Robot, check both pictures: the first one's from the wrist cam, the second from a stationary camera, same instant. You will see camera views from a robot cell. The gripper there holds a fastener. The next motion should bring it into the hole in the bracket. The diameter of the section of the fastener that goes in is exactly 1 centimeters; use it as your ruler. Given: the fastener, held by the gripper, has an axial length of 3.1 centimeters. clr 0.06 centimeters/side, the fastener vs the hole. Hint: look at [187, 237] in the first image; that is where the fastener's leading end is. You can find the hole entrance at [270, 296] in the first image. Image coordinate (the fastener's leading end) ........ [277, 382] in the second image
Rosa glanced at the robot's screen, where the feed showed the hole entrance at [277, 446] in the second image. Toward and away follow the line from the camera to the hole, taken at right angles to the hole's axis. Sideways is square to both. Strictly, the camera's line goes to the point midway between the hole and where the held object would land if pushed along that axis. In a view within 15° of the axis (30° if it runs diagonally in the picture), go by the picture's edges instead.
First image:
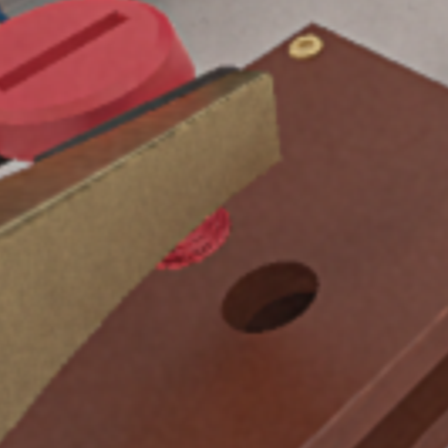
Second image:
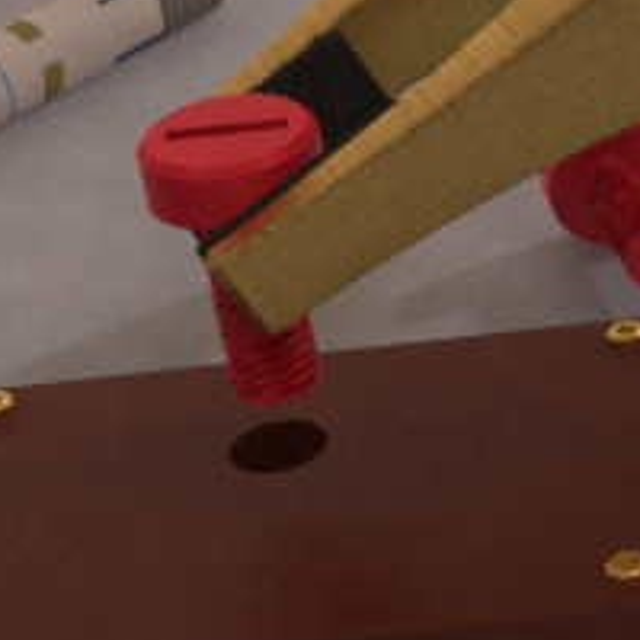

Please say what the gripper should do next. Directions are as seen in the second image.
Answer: Move the fastener 1.3 mm left and 6.0 mm farther from the camera. Then push it straight in.
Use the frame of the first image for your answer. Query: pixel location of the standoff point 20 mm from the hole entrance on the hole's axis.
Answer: [210, 196]
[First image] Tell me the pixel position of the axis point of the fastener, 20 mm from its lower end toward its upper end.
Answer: [112, 125]
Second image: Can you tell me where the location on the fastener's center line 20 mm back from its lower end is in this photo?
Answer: [244, 223]
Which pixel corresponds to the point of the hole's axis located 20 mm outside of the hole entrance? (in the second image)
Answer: [245, 293]
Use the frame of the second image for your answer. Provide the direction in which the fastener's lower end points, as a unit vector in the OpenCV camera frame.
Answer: [0.08, 0.87, 0.49]
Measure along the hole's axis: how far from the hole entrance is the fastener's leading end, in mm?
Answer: 11.5 mm
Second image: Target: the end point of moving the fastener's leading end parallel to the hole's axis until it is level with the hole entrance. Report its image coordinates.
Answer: [295, 470]
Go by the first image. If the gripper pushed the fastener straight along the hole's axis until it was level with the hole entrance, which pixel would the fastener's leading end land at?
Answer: [222, 292]
